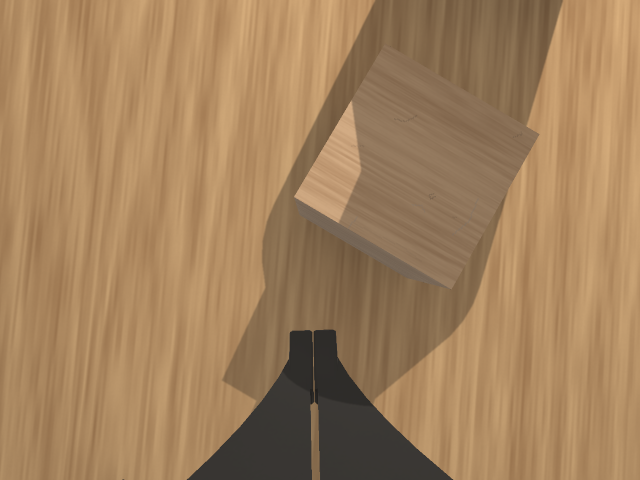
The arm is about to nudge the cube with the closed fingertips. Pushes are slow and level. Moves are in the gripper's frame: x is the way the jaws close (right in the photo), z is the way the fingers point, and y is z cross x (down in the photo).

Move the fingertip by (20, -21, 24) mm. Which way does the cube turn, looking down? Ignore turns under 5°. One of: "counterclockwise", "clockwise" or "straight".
straight

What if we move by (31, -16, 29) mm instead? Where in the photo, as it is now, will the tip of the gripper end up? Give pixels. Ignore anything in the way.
(410, 226)

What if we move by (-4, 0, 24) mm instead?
(300, 273)

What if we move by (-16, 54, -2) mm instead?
(272, 414)

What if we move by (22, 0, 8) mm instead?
(385, 312)
